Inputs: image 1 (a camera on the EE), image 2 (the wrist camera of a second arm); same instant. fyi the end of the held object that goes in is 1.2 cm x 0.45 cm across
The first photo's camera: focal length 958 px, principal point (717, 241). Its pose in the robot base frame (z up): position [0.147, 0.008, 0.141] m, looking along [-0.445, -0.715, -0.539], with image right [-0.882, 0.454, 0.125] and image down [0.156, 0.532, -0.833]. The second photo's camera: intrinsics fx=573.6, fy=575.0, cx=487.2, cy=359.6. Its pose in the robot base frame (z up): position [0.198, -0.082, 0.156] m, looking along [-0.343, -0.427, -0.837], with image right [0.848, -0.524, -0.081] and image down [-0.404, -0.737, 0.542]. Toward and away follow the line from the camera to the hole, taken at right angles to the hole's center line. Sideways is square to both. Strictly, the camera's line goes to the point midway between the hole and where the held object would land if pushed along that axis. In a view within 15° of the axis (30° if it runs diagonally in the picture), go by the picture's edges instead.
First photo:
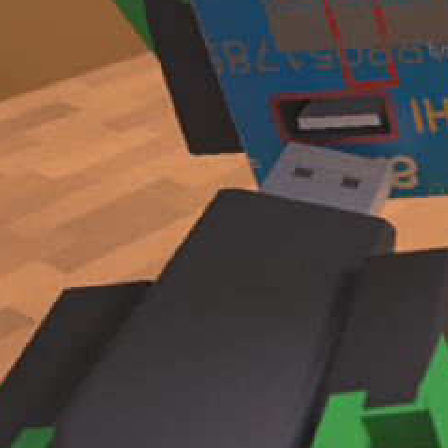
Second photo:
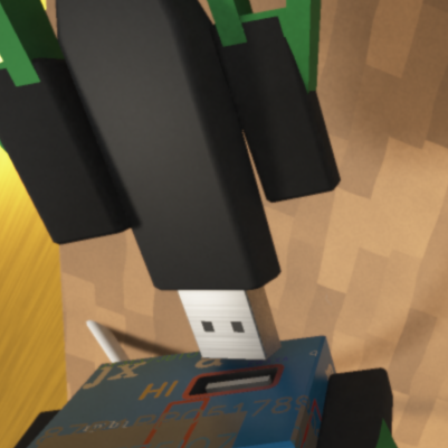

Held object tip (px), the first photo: (341, 166)
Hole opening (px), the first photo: (334, 117)
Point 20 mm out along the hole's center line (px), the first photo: (271, 204)
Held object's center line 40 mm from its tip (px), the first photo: (204, 417)
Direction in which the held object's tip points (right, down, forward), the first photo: [-0.02, -0.61, 0.79]
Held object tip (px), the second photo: (242, 353)
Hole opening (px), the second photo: (234, 381)
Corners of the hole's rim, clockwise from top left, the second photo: (198, 377), (279, 366), (272, 385), (187, 396)
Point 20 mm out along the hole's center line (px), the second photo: (185, 259)
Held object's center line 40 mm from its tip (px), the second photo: (149, 75)
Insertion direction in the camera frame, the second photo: [0.09, 0.84, 0.54]
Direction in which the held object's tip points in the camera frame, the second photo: [0.10, 0.88, 0.47]
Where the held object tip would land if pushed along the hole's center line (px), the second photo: (245, 361)
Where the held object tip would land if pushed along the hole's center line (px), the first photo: (345, 160)
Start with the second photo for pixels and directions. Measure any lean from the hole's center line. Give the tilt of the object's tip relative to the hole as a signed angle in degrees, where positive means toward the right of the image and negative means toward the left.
-2°
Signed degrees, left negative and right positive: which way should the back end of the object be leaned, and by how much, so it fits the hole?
-2°
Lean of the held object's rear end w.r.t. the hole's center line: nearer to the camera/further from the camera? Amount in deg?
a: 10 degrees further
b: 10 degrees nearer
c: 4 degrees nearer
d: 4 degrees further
d
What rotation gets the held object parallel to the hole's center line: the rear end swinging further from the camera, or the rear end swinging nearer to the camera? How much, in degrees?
Nearer, 4 degrees
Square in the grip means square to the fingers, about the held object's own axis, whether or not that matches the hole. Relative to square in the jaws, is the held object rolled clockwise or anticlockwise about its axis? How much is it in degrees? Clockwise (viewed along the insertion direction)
Clockwise, 20 degrees
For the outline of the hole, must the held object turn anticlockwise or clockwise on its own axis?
Anticlockwise
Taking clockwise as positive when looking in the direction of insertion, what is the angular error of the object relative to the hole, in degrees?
18°
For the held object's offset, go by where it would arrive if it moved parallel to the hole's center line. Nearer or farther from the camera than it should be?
farther
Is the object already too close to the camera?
No
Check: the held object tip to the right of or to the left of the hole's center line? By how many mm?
Right, 2.6 mm
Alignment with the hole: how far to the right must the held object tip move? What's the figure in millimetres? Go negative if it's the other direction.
-2.6
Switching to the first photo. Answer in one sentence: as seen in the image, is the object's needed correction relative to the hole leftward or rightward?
Its needed correction is leftward.
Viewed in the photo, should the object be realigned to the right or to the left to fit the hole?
Left
